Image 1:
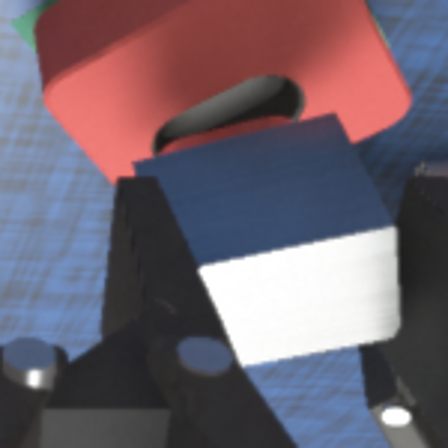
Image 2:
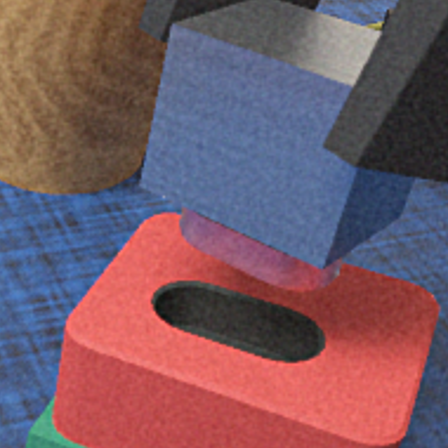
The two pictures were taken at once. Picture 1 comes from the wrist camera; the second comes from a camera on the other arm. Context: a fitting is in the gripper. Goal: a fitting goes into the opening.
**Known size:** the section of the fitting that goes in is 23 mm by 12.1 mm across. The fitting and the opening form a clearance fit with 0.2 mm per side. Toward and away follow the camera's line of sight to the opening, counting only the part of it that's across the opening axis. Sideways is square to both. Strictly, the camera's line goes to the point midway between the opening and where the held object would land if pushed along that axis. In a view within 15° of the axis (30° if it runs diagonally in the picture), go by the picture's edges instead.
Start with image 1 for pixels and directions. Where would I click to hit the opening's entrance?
[226, 126]

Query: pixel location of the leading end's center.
[229, 155]

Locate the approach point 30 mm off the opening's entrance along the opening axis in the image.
[283, 277]

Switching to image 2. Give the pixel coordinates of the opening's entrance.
[237, 319]

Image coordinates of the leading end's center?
[254, 252]

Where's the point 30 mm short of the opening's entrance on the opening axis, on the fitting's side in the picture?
[295, 114]

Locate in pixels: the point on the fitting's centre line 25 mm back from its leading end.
[308, 69]

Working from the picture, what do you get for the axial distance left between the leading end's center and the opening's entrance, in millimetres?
9.0 mm

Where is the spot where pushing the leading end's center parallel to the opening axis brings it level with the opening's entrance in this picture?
[239, 307]

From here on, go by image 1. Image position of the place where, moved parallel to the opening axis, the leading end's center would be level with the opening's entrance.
[214, 115]

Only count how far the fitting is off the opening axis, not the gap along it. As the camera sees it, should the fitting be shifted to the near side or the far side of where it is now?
the far side

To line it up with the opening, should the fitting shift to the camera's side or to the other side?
the other side

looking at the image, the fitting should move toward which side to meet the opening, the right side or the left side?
the right side

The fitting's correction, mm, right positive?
1.2 mm

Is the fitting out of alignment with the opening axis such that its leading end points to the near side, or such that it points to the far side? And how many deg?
far side, 3 deg

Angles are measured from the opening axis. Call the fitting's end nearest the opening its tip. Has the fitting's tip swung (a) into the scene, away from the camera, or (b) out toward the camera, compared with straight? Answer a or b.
a

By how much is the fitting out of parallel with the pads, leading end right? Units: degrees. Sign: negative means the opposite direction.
1

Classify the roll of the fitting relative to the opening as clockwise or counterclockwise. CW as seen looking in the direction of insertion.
clockwise

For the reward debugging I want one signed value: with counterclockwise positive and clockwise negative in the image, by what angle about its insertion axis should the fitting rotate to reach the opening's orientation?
17°

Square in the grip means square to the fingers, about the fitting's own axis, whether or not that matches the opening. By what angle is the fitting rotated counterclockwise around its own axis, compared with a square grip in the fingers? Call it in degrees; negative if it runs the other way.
20
